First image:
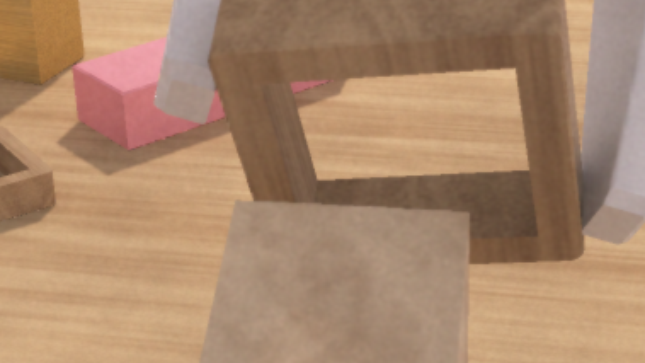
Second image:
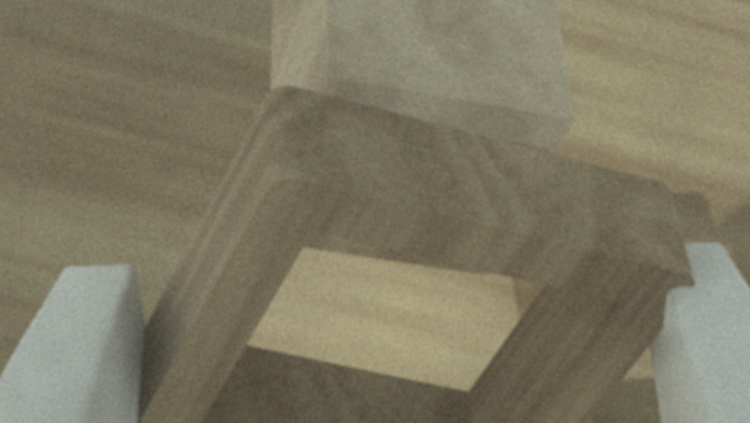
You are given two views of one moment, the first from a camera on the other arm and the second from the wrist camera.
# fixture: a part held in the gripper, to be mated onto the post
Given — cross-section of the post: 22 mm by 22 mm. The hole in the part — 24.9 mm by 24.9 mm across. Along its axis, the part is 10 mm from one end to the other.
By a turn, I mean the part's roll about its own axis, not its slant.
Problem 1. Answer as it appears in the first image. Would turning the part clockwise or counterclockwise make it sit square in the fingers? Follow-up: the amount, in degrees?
25.3° clockwise
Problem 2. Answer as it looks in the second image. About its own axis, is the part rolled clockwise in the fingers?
Yes
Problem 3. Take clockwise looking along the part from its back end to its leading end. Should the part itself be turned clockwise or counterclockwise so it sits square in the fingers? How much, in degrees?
25.3° counterclockwise
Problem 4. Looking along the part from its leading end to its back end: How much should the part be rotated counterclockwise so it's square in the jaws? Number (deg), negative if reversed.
-25.3
